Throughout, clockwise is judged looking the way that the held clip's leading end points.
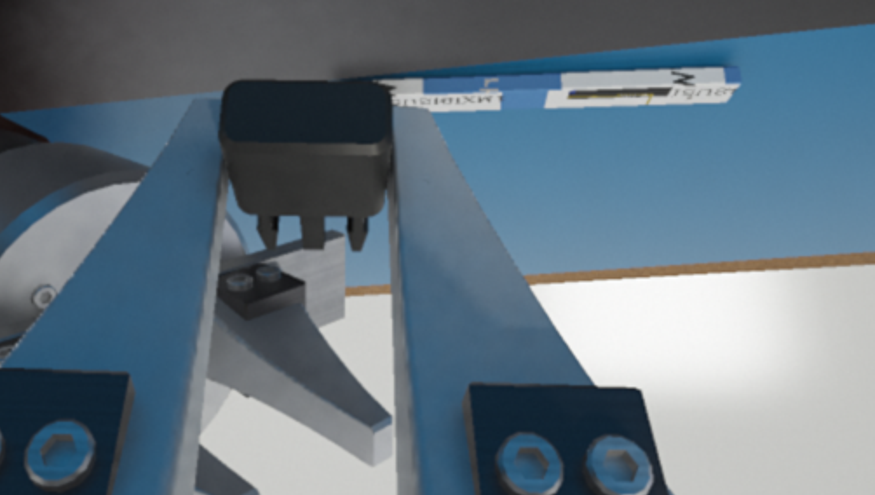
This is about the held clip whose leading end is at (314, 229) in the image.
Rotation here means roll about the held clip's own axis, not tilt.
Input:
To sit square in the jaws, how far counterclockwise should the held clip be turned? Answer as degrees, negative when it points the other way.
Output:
0
